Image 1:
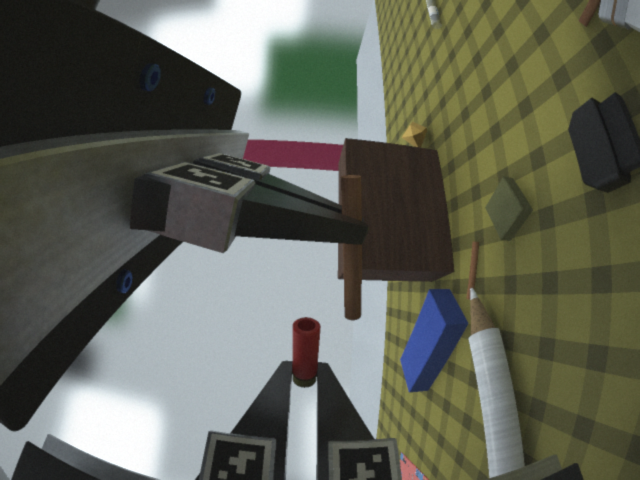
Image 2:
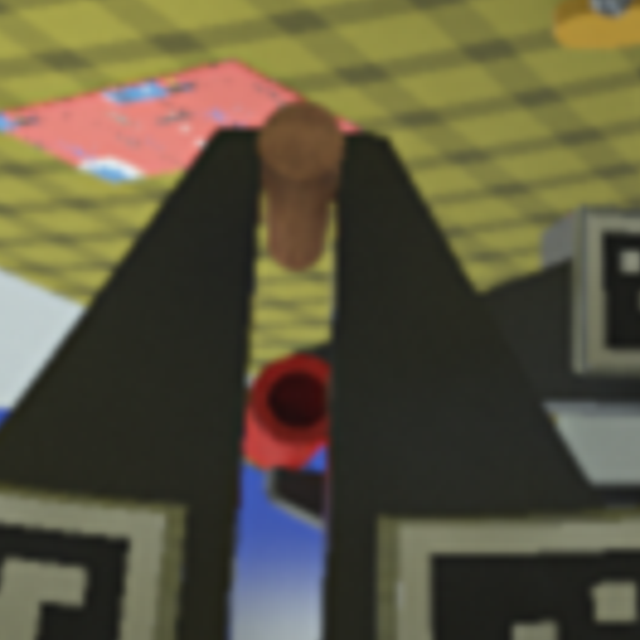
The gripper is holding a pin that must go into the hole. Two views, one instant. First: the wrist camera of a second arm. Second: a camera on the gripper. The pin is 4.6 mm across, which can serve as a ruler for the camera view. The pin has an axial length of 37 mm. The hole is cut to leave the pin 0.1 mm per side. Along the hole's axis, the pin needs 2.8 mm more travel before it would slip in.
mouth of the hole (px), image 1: (306, 325)
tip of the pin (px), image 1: (352, 315)
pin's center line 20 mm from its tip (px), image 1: (352, 246)
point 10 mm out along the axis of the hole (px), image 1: (307, 295)
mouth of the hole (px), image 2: (298, 399)
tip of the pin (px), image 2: (296, 243)
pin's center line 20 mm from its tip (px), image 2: (298, 196)
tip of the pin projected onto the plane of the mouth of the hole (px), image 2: (293, 252)
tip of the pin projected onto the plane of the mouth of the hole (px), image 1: (351, 323)
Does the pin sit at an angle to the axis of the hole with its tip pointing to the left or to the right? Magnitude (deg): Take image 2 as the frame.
4° right
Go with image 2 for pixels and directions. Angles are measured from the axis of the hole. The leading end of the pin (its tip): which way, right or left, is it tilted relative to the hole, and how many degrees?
Right, 4°
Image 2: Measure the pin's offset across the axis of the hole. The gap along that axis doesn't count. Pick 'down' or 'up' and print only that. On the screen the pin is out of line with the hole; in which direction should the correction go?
down
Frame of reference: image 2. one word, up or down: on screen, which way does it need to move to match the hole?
down
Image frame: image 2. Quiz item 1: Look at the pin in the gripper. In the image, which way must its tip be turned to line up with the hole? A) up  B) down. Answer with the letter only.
B
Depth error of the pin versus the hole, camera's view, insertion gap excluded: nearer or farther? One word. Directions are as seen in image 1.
farther
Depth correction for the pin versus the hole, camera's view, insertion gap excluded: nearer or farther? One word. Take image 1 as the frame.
nearer
